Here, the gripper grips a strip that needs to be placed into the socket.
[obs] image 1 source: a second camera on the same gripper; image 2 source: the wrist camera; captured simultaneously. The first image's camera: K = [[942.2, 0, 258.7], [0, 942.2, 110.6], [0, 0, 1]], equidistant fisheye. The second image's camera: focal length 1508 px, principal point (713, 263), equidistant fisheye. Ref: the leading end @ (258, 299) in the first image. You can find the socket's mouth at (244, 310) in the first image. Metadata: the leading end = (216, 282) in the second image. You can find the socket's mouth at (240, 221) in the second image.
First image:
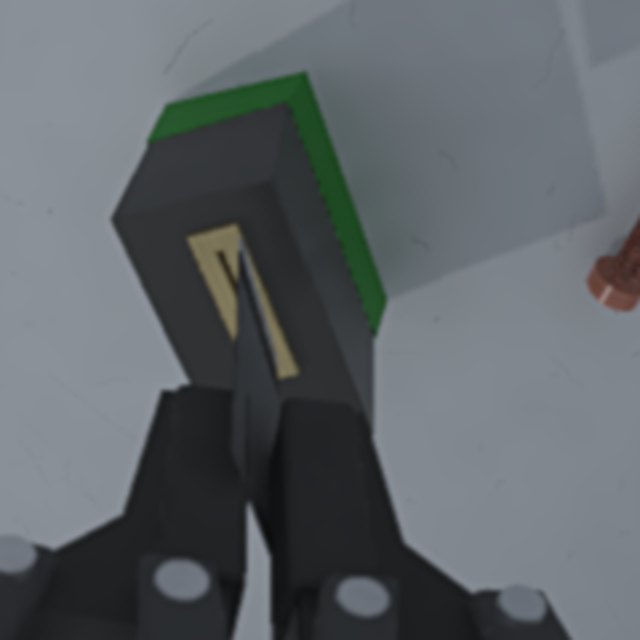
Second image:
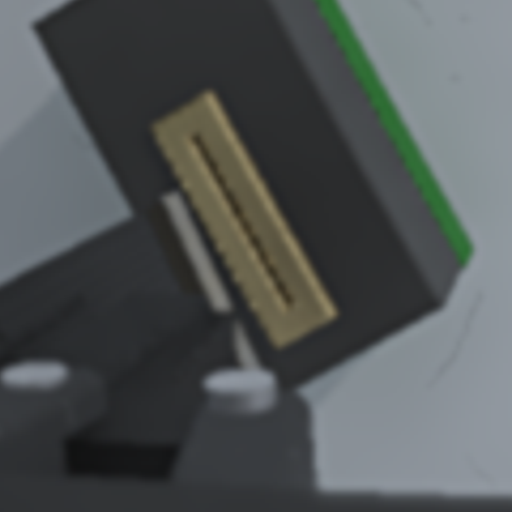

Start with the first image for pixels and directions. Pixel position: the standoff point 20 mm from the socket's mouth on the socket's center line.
(227, 393)

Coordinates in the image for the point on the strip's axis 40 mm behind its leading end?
(258, 487)

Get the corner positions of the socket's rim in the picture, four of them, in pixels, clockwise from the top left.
(215, 253), (222, 251), (271, 363), (265, 365)

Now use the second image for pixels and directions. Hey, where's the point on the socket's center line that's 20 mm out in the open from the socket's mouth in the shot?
(197, 248)

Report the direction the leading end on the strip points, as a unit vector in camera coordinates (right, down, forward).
[0.00, -0.21, 0.98]

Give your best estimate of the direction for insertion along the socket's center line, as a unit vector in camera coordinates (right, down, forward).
[-0.09, -0.16, 0.98]

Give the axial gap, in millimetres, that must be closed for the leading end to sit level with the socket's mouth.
5.0 mm

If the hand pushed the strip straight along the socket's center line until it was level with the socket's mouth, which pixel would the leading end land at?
(227, 274)

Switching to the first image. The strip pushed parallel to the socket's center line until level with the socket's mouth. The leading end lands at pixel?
(262, 281)

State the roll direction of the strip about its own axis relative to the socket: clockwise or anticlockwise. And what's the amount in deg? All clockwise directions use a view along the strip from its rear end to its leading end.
clockwise, 6°

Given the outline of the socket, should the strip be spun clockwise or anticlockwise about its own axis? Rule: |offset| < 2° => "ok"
anticlockwise

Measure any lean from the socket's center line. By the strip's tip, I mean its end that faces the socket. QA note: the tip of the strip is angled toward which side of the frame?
Left

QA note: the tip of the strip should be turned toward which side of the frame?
Right

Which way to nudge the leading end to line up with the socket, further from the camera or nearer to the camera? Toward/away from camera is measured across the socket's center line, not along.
further

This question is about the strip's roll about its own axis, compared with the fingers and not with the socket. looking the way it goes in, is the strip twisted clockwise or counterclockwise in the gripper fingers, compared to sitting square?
counterclockwise

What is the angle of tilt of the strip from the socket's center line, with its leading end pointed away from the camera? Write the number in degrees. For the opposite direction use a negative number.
3

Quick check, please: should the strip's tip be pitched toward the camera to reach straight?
Yes

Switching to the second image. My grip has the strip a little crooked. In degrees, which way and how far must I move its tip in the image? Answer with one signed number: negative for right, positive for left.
5°

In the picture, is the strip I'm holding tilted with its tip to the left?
No

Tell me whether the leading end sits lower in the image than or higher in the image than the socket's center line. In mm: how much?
lower, 5.9 mm
